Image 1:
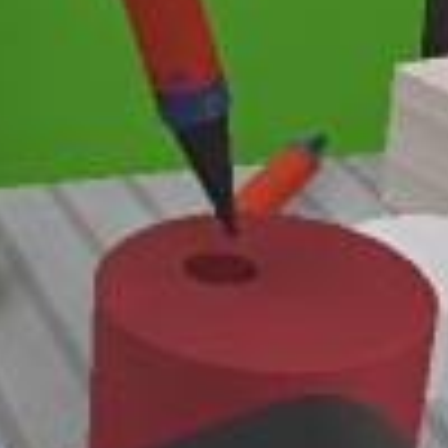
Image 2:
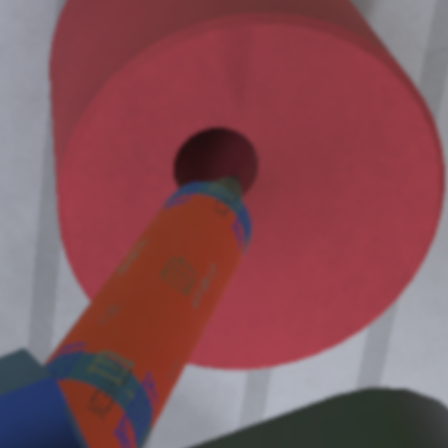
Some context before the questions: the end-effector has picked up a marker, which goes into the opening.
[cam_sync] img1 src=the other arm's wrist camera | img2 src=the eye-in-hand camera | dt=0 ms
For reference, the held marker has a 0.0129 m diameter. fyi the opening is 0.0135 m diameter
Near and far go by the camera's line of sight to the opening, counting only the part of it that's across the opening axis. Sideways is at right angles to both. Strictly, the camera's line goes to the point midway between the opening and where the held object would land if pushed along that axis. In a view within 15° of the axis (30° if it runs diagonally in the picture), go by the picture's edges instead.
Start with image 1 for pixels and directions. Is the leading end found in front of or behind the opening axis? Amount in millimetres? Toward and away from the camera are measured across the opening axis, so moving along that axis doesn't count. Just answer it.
1 mm behind
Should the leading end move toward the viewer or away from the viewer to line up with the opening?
Toward
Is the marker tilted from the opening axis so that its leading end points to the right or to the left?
Right
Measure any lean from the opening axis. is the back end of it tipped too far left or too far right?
left
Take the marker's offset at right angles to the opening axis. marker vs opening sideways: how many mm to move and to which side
2 mm, left
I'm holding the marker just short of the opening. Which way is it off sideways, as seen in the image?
Right.
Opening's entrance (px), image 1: (220, 268)
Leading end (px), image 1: (233, 236)
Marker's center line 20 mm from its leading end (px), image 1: (203, 136)
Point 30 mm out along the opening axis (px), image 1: (231, 111)
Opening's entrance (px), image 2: (215, 167)
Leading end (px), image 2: (235, 179)
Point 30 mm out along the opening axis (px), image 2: (242, 247)
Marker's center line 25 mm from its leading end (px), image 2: (205, 226)
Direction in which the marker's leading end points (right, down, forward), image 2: [0.31, -0.35, 0.89]
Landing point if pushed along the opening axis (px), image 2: (230, 164)
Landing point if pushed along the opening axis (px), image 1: (230, 265)
